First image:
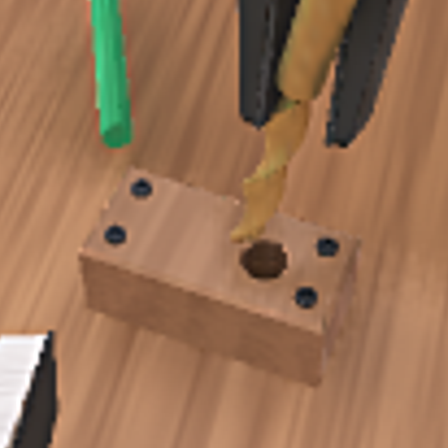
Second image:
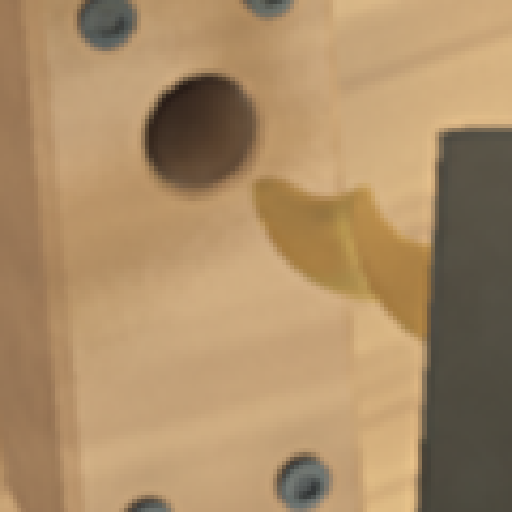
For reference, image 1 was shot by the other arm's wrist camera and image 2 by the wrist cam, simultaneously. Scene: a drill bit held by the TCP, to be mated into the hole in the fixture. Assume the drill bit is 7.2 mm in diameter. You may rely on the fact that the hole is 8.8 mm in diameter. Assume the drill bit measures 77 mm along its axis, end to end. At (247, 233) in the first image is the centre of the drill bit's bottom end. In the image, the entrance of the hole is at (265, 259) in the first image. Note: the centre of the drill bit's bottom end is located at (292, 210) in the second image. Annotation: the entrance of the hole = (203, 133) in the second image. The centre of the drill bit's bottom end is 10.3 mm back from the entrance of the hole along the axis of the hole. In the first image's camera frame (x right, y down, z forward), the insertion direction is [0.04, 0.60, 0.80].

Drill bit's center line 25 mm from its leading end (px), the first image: (275, 152)
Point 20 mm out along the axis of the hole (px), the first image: (268, 192)
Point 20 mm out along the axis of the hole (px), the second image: (303, 232)
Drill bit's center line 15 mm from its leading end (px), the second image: (376, 251)
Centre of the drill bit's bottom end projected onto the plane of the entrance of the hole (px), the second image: (242, 161)
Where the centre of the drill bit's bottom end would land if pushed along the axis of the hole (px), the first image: (246, 266)

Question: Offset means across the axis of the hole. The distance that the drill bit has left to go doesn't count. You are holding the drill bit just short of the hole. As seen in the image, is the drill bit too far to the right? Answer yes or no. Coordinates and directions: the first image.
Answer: No

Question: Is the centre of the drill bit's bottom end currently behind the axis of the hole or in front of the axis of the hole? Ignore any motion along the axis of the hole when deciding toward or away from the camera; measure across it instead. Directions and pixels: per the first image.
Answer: In front

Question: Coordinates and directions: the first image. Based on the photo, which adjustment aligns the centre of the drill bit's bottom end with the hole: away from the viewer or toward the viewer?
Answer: Away

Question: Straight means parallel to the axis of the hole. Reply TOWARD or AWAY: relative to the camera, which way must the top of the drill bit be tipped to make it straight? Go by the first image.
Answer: AWAY

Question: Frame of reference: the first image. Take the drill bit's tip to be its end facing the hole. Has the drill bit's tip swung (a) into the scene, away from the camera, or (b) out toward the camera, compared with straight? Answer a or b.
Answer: a

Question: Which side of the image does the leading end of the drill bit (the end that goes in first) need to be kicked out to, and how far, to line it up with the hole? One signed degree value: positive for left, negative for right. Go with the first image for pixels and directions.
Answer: -10°

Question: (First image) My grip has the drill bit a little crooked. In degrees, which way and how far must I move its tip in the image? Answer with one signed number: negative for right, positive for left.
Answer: -10°
